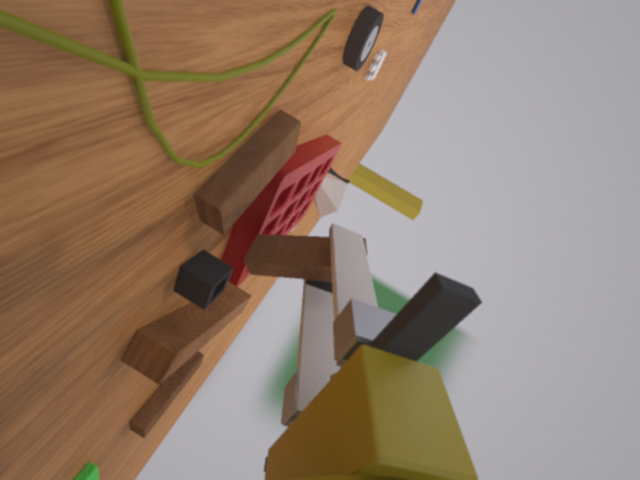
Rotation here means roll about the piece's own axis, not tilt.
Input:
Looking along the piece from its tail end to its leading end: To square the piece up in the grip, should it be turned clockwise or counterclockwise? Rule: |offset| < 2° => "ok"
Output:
Clockwise
